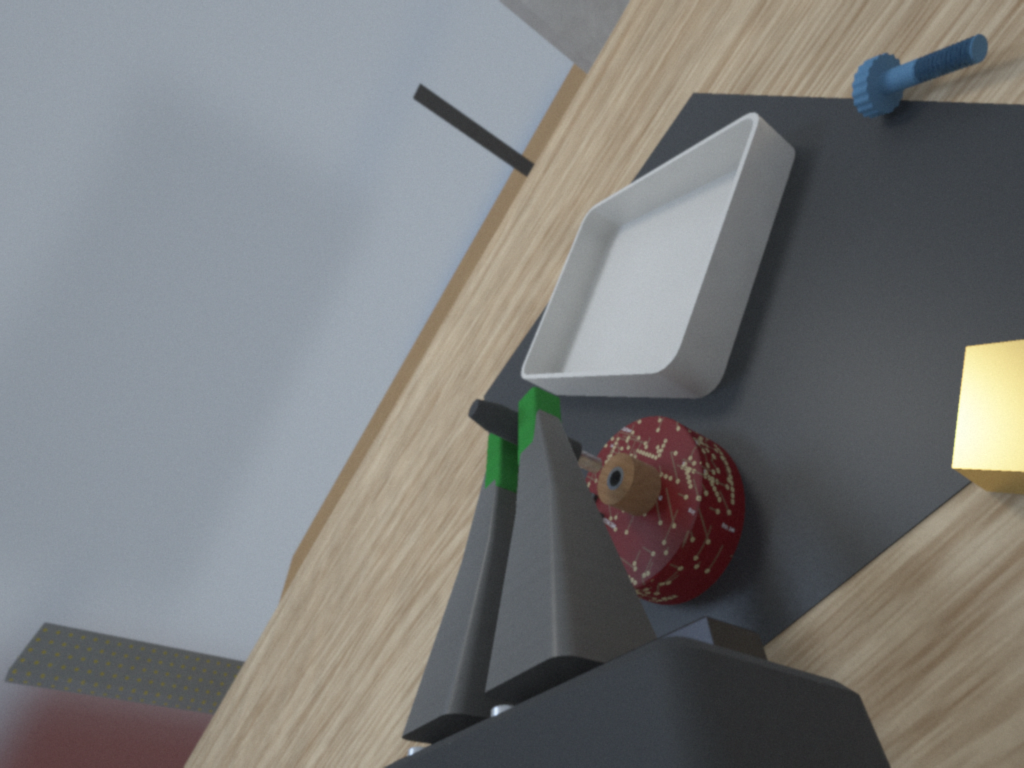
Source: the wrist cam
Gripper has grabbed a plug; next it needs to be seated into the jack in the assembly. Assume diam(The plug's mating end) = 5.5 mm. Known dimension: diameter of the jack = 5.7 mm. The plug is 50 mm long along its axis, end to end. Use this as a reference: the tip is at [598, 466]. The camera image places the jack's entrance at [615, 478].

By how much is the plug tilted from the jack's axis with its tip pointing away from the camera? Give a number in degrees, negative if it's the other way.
0
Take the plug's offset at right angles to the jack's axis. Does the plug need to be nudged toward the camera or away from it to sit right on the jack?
Toward it
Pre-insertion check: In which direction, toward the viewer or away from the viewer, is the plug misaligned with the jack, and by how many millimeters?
Away from the viewer, 4.0 mm
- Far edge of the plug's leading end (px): [595, 465]
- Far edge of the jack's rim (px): [610, 476]
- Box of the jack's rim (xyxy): [609, 470, 621, 486]
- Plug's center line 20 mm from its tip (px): [551, 444]
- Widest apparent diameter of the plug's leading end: 11 px
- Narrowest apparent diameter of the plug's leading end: 6 px
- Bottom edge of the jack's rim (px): [611, 486]
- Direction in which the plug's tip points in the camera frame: [0.82, 0.42, 0.38]
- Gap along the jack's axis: 5.3 mm
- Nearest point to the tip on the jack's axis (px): [603, 472]
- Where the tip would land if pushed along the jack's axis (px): [610, 472]
